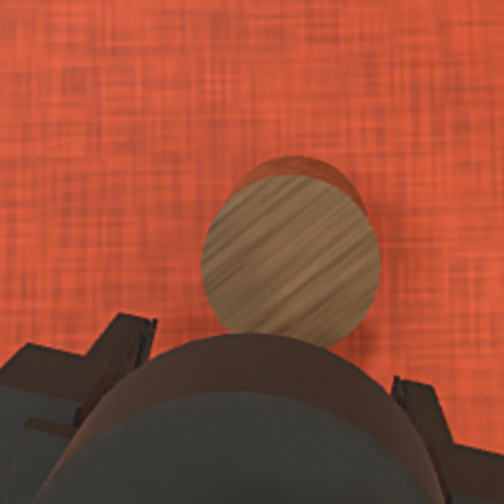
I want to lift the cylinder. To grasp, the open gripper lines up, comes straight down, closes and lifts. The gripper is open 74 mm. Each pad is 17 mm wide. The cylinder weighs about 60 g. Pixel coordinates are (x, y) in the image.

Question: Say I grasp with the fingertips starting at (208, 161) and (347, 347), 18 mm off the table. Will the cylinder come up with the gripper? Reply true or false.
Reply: true
